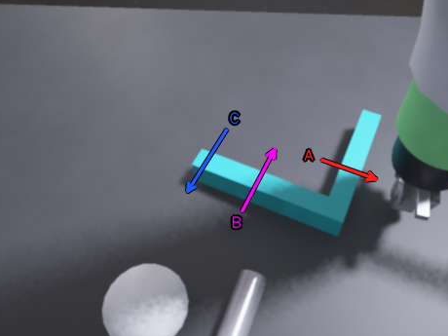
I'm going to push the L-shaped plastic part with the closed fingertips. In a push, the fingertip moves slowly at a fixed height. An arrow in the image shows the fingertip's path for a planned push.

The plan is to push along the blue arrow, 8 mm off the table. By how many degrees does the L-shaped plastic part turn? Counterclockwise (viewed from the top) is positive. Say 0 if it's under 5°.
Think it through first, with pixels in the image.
The push goes from (226, 129) to (187, 191).
In the image, it goes mostly down.
The center of mass is at (306, 178).
The push's line passes left of the center of mass.
Pushing down, left of the center of mass, turns it counterclockwise.
Answer: 21
